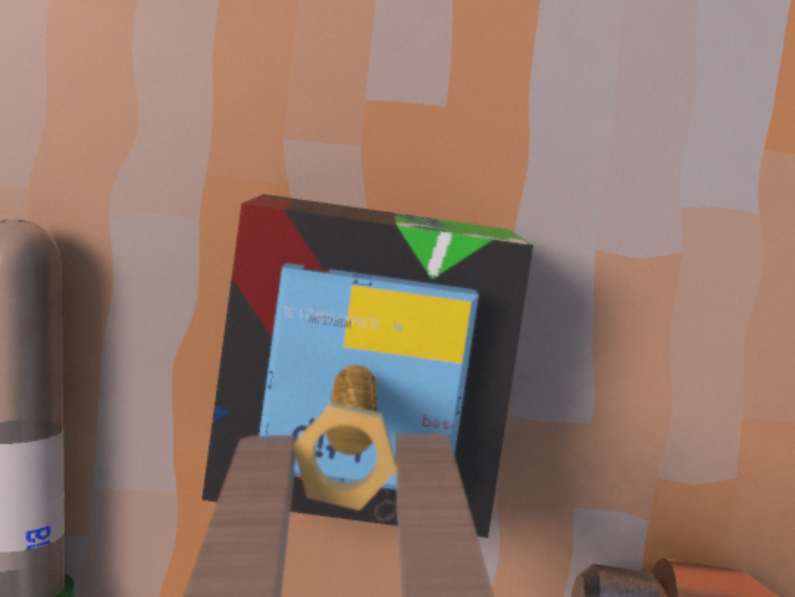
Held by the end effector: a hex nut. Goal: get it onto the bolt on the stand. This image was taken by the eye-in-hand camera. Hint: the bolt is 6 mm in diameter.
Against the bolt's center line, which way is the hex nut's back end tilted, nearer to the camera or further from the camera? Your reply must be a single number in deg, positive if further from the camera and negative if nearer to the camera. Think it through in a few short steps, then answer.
If it were straight, the hex nut would be seen about 16° from end-on
It's seen about 8° from end-on
Its back end leans 16 - 8 = 8° nearer to the camera, so its leading end points further from the camera
Answer: -8

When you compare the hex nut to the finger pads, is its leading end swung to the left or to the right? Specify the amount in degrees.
right, 1°

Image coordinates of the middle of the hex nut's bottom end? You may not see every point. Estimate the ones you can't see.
[346, 451]

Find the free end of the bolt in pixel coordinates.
[350, 431]

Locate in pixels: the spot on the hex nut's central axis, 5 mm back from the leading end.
[344, 457]

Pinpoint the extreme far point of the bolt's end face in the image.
[348, 455]

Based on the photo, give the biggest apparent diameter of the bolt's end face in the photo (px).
50 px

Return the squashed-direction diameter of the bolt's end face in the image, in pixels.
49 px

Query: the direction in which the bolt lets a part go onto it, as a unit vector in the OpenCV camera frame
[-0.03, -0.08, 1.00]

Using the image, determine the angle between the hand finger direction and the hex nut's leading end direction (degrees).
25°

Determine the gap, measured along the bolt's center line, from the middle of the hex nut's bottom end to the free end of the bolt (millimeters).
8.2 mm

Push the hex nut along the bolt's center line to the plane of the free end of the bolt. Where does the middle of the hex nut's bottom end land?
[348, 431]

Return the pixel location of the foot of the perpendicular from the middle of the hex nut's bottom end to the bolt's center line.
[348, 451]
